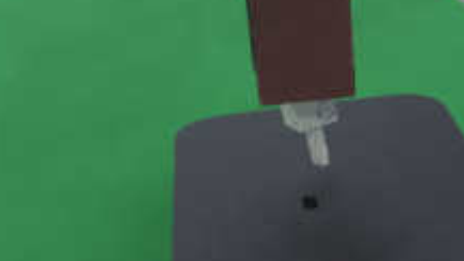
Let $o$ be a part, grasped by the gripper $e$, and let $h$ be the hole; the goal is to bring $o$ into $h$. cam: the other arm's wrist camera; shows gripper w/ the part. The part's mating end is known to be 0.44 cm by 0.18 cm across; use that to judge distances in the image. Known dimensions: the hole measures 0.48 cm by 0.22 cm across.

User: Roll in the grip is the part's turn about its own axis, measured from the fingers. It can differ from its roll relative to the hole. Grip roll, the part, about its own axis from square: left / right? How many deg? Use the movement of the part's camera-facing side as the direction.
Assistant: Can't tell exactly from this view: probably between 13° left and 23° right. I'd look again from closer, or from another side.

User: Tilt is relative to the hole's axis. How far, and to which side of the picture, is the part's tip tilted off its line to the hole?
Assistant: 8° to the right

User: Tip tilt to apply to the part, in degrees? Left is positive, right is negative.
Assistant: +8°

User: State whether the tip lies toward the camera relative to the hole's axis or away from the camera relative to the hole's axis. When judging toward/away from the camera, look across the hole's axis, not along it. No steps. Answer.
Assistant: Away

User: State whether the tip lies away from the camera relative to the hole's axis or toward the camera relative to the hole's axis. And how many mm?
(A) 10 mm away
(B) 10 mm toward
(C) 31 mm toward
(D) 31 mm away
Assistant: A

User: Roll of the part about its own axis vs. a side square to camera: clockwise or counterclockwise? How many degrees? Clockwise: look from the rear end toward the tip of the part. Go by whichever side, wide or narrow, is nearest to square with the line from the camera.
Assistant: Hard to tell from this view: probably between 7° counterclockwise and 43° counterclockwise. I'd look again from closer, or from another side.

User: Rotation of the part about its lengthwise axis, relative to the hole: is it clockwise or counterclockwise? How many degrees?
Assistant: Unclear from this view: probably between 8° counterclockwise and 44° counterclockwise. I'd look again from closer, or from another side.

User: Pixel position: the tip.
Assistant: (321, 162)

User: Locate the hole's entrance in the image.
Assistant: (310, 202)

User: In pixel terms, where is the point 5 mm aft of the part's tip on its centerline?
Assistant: (313, 132)

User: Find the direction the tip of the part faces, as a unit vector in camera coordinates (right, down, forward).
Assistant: [0.24, 0.92, 0.31]

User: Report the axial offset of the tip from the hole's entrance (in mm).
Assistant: 2 mm

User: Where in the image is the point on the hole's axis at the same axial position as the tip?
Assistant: (309, 190)

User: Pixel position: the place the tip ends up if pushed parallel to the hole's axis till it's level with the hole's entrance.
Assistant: (322, 173)

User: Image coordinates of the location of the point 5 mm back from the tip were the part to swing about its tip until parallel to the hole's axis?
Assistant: (318, 133)
